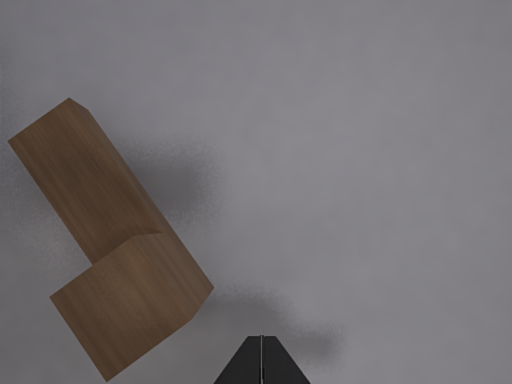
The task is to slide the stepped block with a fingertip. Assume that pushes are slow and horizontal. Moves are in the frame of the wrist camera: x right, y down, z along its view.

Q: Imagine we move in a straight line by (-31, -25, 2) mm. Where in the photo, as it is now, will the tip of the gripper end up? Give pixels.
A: (185, 285)

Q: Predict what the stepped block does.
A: It slides along with almost no turn.
